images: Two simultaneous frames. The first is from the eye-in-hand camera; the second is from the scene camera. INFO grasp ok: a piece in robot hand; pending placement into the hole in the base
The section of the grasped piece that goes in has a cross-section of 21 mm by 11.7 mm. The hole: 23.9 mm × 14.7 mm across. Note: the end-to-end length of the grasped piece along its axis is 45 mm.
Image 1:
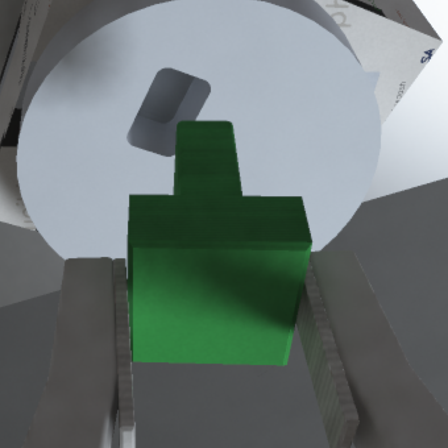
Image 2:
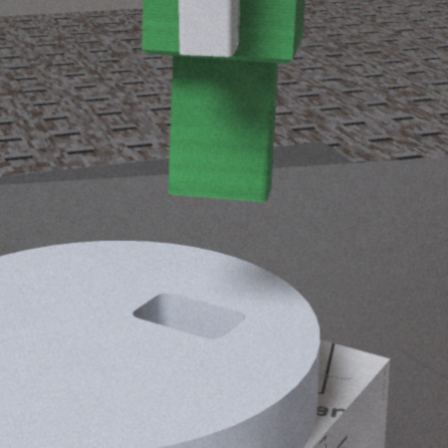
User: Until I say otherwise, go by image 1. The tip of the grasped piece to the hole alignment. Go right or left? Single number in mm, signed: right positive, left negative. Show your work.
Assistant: Tip at (202, 163), hole at (167, 114)
Gap along the axis ≈ 32.5 mm
Pushed straight in, it lands at (187, 86)
Its miss has a component of 23.9 px right
Scale that way ≈ 4.04 px/mm
Offset = 23.9 / 4.04 = 5.9 mm
Answer: -5.9
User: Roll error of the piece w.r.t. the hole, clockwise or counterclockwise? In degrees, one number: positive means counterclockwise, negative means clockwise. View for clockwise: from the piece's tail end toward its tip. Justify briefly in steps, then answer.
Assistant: Across its tip, its midline runs from (174, 163) to (229, 163)
Matched to the hole, that would run from (177, 154) to (226, 172)
So it's rolled about 23° counterclockwise
Answer: 23
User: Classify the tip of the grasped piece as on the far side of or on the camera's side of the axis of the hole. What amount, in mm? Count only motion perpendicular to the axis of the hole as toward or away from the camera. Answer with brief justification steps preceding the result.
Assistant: Image 1: tip at (202, 163), hole at (167, 114)
Image 2: tip at (220, 190), hole at (189, 315)
Let g be the gap along the axis, d the offset away from image 1's camera, and s the offset to the right in image 1
s ≈ 5.9 mm
In image 1 it looks 11.4 mm out along the axis: 0.53 g + 0.85 d - 0.02 s = 11.4
In image 2 it looks 26.2 mm out along the axis: 0.89 g - 0.01 d - 0.46 s = 26.2
Solving: g = 32.4 mm, d = -6.7 mm
Answer: Camera's side, 6.7 mm
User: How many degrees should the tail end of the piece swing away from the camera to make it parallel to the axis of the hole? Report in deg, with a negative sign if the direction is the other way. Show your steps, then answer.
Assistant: Tip at (202, 163)
30 mm back along its center line: (208, 254)
If it were straight, that would be at (219, 257)
The difference has a component of 4.5 px towards the camera
At about 3.93 px/mm, that's 4.5 / 3.93 = 1.1 mm
Its tail end leans asin(1.1 / 30) = 2° that way, so its tip points away from the camera
Answer: 2
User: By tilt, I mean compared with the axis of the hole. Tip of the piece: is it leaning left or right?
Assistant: Right.
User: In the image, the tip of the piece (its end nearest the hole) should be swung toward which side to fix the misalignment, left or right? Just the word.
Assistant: left
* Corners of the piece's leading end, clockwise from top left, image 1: (176, 120), (233, 120), (225, 203), (172, 202)
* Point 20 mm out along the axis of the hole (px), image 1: (174, 160)
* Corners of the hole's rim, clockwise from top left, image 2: (127, 315), (163, 290), (250, 314), (217, 341)
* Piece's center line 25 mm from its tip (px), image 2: (225, 75)
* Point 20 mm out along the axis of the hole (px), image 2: (188, 234)
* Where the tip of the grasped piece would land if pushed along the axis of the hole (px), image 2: (219, 326)
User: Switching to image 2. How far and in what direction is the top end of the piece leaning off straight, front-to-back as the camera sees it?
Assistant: 4° away from the camera
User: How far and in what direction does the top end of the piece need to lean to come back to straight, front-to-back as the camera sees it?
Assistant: 4° toward the camera
